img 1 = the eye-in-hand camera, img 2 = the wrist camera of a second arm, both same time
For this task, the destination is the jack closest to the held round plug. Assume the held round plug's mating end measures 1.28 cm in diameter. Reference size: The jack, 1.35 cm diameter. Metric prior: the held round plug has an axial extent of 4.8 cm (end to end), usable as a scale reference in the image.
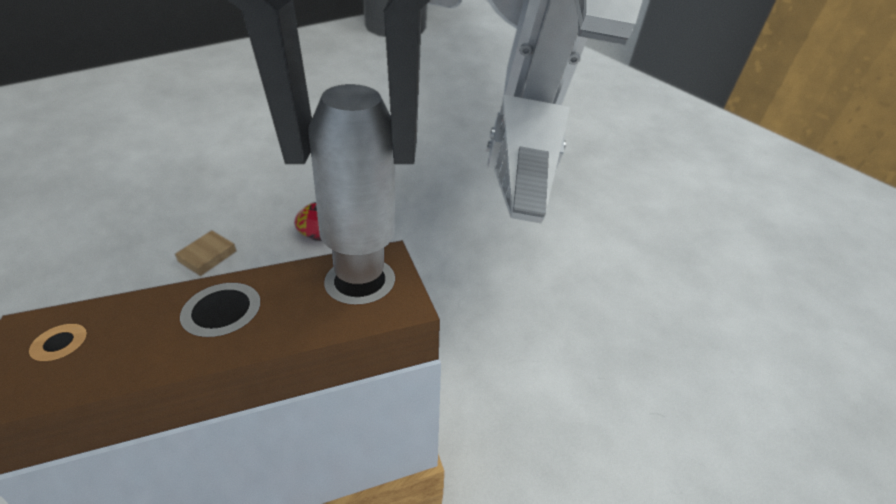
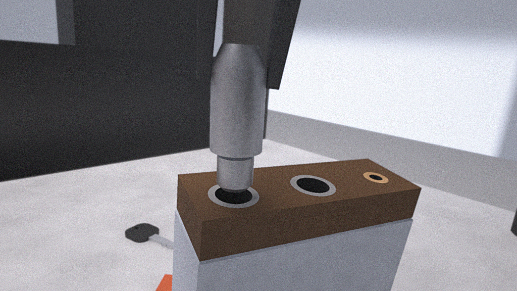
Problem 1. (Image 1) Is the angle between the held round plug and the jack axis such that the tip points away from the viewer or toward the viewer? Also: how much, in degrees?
away, 4°
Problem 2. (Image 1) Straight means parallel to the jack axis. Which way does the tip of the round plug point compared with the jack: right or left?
Left
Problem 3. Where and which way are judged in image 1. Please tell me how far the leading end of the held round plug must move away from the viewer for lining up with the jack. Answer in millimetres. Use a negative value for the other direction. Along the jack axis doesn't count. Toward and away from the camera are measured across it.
-0.1
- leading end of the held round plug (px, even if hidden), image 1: x=359, y=270
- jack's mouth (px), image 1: x=359, y=279
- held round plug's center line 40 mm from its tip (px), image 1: x=353, y=134
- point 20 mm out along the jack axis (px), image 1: x=353, y=217
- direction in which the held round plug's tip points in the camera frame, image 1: [-0.08, 0.75, 0.66]
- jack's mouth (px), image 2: x=233, y=194
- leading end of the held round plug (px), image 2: x=234, y=187
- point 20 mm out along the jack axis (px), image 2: x=239, y=142
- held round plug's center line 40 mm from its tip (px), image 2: x=239, y=71
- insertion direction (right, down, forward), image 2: [-0.12, 0.93, 0.34]
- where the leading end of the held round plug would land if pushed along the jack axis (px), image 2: x=233, y=194
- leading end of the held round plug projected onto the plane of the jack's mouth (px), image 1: x=359, y=279
